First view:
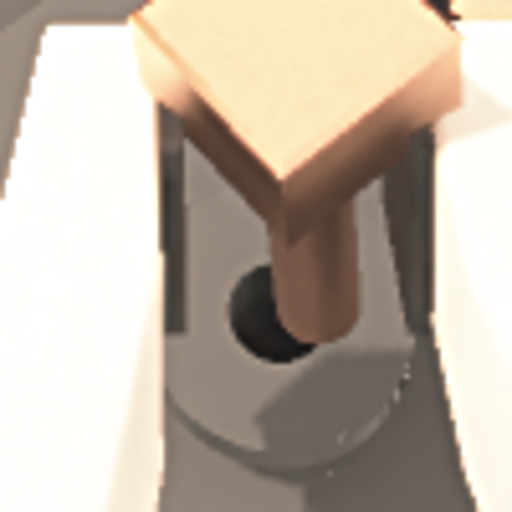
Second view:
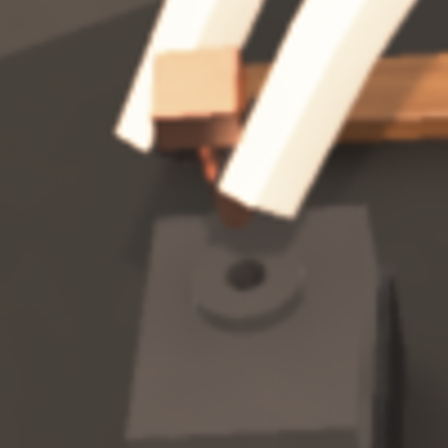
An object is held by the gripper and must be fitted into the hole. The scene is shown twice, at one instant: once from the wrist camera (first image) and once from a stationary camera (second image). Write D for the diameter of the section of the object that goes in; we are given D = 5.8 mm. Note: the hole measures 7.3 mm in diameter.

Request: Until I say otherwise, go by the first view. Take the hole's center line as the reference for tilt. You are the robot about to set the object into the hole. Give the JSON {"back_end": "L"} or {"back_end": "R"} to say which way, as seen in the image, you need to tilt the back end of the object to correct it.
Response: {"back_end": "R"}
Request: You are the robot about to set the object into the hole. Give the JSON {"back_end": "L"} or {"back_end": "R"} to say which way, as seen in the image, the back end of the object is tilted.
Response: {"back_end": "L"}
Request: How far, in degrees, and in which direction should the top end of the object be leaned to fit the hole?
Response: 6° to the right
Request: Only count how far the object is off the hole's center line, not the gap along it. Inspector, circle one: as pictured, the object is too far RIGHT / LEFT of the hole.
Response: Right
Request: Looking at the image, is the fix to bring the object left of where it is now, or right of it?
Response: The fix is to bring it left.
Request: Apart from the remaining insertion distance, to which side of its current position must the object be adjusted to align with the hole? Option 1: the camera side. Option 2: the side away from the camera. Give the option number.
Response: 2
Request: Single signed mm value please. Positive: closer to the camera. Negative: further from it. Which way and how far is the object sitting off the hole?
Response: 2.4
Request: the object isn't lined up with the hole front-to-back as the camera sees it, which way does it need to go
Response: back, away from the camera
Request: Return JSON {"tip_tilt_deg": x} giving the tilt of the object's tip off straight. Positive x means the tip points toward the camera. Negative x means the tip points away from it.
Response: {"tip_tilt_deg": 7}
